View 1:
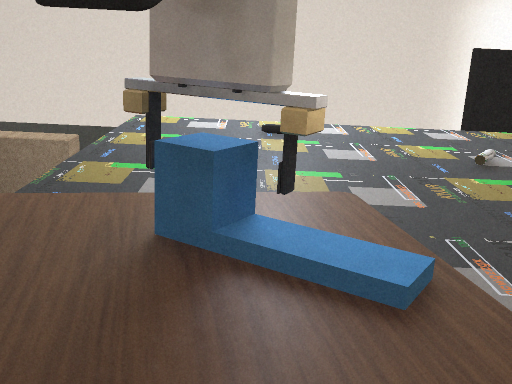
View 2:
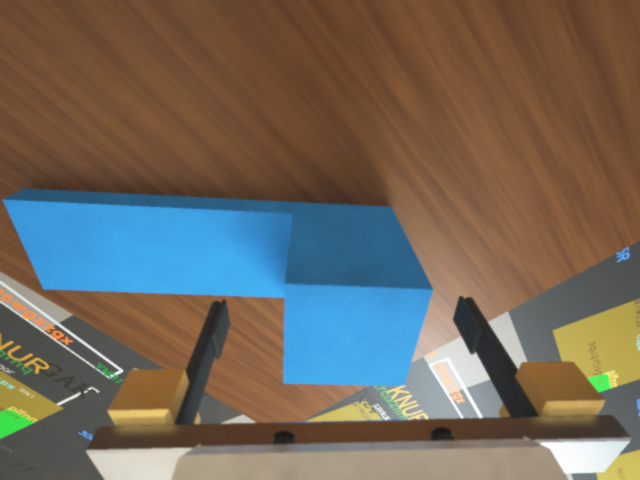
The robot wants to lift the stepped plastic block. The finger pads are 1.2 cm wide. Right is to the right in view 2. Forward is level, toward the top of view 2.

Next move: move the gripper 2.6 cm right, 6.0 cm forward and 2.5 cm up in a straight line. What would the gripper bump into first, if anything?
Nothing
